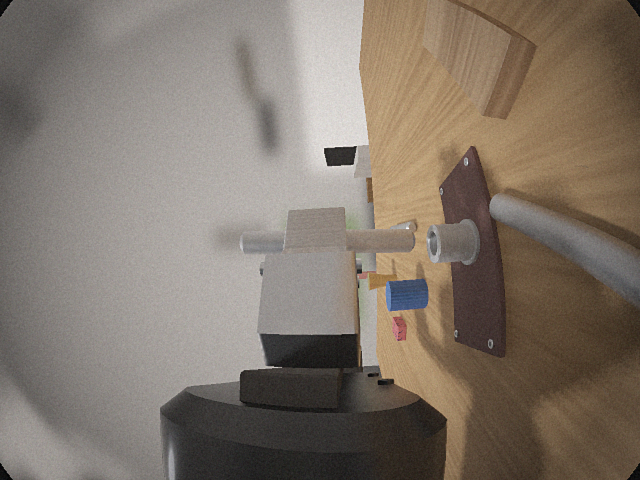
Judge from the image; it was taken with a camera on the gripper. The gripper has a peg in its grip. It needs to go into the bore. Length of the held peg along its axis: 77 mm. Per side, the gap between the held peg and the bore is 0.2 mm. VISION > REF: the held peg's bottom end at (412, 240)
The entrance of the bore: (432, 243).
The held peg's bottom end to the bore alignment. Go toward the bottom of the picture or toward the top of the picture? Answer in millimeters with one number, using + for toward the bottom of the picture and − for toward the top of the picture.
+2
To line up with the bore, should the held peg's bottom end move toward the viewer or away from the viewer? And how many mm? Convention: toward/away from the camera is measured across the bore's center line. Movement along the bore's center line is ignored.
0 mm
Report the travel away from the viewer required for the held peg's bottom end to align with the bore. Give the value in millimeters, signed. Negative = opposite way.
0
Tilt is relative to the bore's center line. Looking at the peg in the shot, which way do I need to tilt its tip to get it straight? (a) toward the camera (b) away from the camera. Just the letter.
a
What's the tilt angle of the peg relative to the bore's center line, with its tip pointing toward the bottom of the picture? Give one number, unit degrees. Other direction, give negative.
+1.9
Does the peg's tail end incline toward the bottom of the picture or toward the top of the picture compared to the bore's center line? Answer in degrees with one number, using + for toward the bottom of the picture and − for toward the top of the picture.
-1.9
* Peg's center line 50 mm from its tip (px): (301, 242)
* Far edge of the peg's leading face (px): (410, 240)
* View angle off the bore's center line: 68.6°
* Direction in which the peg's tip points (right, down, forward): [1.00, -0.01, 0.00]
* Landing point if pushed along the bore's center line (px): (432, 239)
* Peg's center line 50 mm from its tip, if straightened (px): (302, 246)
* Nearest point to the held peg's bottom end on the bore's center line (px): (412, 245)
